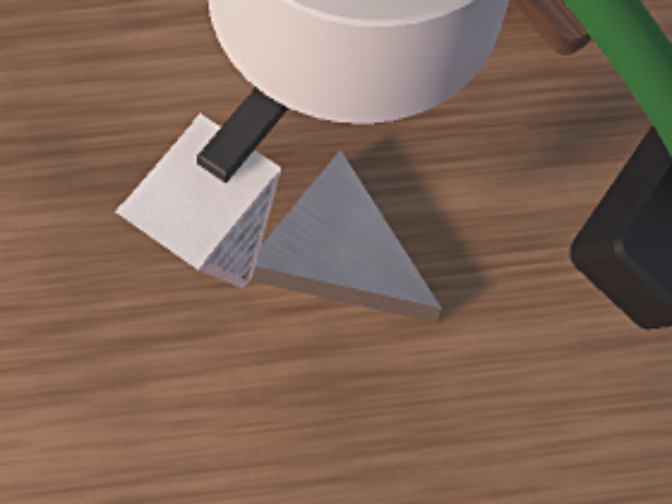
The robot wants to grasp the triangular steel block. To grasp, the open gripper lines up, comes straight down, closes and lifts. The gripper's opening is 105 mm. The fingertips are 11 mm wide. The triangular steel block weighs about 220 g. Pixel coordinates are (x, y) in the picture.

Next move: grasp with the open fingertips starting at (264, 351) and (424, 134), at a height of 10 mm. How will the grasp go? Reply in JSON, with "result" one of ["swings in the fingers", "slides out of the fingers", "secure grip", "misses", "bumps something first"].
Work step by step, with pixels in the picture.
Way in: clear.
The fingers overlap it by 5 mm from their tips.
Width at the pads: 42 mm
Once gripped, the pads press on it about 25° from head-on.
Weight: about 220 g
Center of mass: (340, 247), 1 mm horizontally from the middle of where it's gripped
The pads can hold that.
Answer: {"result": "secure grip"}
